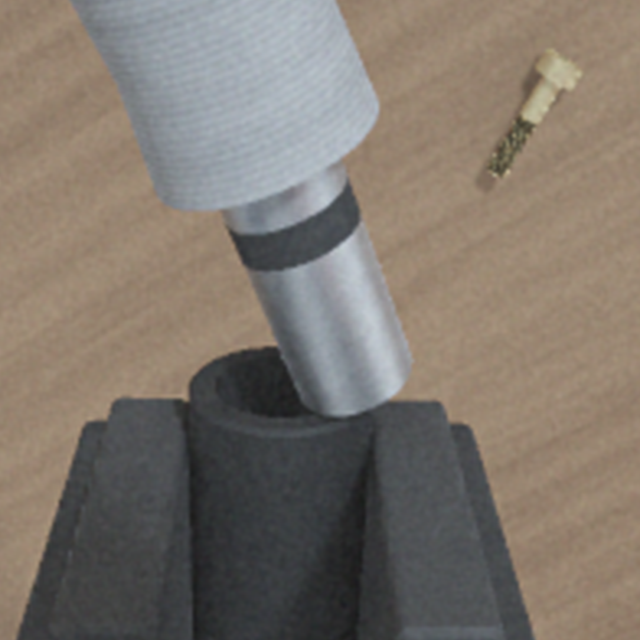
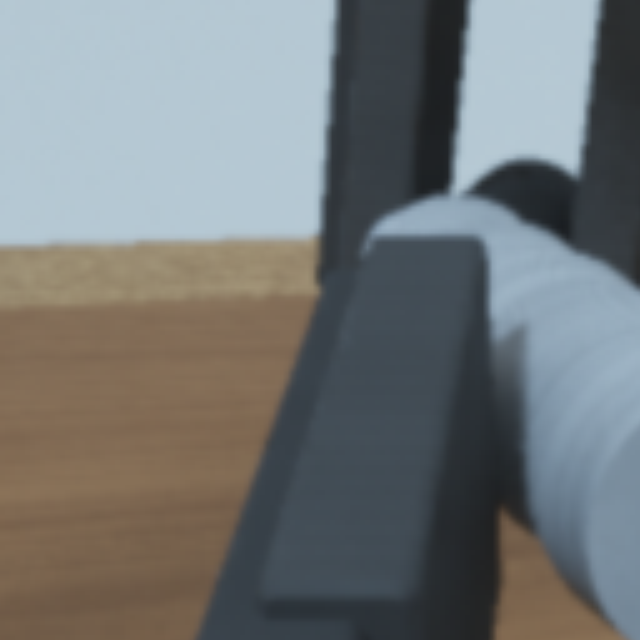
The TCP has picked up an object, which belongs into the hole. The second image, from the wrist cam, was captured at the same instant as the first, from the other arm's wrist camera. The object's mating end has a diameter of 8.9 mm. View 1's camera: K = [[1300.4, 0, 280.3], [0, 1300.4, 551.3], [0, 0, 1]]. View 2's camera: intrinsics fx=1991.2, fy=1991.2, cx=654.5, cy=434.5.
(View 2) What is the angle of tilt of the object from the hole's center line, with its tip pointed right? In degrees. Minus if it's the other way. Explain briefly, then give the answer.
Tip at (412, 259)
50 mm back along its center line: (546, 371)
If it were straight, that would be at (249, 409)
The difference has a component of 285.8 px right
At about 15.23 px/mm, that's 285.8 / 15.23 = 18.8 mm
Its back end leans asin(18.8 / 50) = 22° that way, so its tip points left
Answer: -22

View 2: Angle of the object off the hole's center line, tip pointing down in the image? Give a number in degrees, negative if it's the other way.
2

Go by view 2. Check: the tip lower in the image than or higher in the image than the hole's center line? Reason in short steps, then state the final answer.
Tip at (412, 259), hole at (476, 289)
Gap along the axis ≈ 1.7 mm
Pushed straight in, it lands at (415, 255)
Its miss has a component of 32.2 px up in the image
Scale that way ≈ 11.02 px/mm
Offset = 32.2 / 11.02 = 2.9 mm
Answer: higher
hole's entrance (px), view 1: (280, 385)
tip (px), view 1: (357, 380)
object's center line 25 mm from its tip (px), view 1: (234, 68)
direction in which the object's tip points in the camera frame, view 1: [0.35, 0.71, 0.61]
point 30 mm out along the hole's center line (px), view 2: (404, 372)
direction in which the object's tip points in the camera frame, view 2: [-0.29, -0.23, 0.93]
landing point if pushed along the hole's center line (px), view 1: (355, 400)

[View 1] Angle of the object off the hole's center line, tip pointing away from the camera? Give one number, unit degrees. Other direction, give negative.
7

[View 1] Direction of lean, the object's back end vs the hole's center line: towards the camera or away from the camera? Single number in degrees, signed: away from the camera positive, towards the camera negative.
-7
